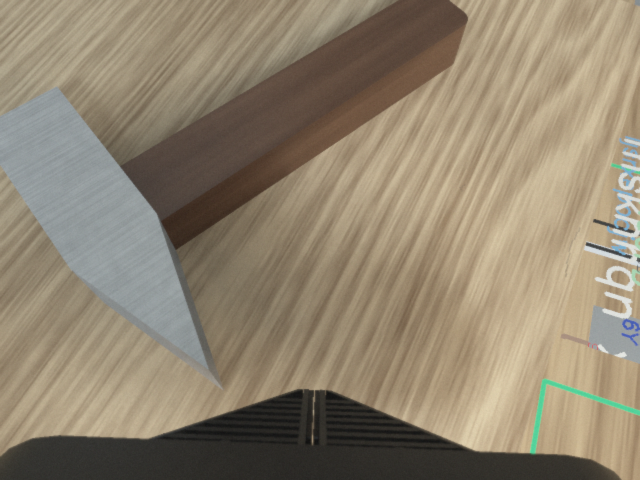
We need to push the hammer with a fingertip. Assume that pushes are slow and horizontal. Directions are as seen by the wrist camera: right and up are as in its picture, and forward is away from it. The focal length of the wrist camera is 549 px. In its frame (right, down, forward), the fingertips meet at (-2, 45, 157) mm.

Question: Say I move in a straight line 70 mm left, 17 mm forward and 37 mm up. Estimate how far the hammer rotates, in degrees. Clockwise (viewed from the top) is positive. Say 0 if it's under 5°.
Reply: 33

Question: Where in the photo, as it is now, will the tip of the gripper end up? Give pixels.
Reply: (94, 265)

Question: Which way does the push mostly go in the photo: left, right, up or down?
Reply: left

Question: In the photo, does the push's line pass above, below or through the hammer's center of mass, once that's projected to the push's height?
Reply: Below it

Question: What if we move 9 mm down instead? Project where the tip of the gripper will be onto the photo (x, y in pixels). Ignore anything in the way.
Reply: (314, 429)
